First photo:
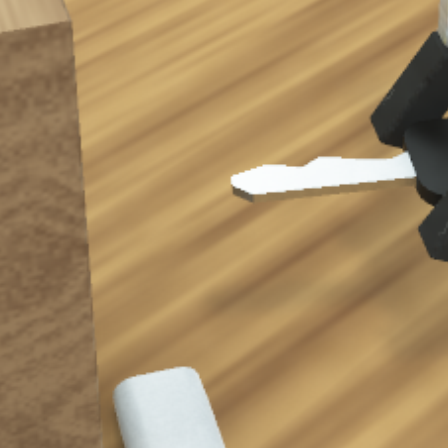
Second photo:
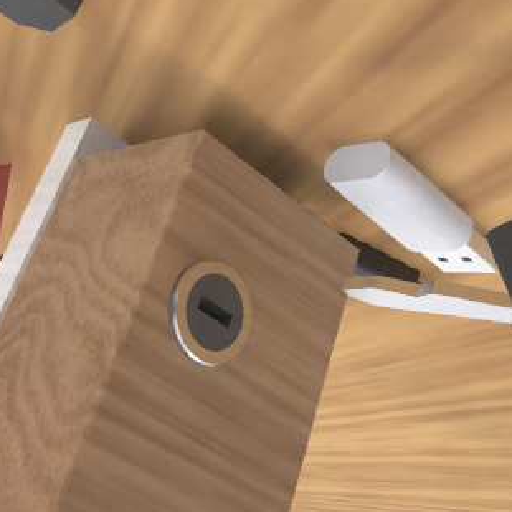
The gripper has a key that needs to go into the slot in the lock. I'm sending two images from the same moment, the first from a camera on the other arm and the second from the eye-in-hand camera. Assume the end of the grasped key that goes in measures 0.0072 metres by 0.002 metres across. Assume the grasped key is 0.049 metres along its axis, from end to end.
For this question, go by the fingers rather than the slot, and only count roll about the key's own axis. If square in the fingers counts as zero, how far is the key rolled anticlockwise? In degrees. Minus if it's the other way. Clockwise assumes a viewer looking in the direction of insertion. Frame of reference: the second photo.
-4
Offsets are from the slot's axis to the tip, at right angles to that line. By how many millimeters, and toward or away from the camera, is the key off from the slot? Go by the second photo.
1.5 mm away from the camera.
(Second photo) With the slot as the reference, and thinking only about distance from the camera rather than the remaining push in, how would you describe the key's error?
Further from the camera than the target
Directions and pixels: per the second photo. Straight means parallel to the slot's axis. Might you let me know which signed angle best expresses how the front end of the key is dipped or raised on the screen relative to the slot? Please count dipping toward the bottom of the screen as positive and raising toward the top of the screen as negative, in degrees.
-5°
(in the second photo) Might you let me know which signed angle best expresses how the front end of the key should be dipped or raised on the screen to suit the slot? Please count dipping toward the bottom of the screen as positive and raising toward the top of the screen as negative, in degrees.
+5°
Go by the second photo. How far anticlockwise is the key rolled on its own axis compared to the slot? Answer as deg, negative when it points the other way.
1
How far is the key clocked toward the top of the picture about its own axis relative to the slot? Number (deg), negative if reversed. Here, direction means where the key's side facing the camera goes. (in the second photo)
-1
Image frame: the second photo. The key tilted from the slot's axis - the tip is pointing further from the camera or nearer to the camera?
Nearer
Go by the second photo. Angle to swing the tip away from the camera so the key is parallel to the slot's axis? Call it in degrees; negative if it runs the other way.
8
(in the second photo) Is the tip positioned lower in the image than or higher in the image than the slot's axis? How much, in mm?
Higher, 4.5 mm
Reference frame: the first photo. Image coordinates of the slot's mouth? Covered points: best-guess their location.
(61, 199)
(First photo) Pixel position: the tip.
(231, 185)
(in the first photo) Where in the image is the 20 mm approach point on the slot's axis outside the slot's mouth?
(183, 175)
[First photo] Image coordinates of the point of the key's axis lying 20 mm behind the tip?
(351, 172)
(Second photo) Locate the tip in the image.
(347, 286)
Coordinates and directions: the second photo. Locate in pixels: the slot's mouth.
(215, 311)
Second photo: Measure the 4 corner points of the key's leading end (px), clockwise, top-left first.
(345, 277), (353, 284), (349, 296), (342, 289)
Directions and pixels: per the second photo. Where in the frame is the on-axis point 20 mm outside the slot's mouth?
(300, 316)
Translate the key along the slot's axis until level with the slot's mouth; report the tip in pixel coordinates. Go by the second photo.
(221, 285)
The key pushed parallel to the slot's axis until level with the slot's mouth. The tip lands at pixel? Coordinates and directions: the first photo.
(62, 219)
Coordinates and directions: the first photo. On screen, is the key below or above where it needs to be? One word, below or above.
below
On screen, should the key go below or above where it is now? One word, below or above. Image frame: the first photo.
above
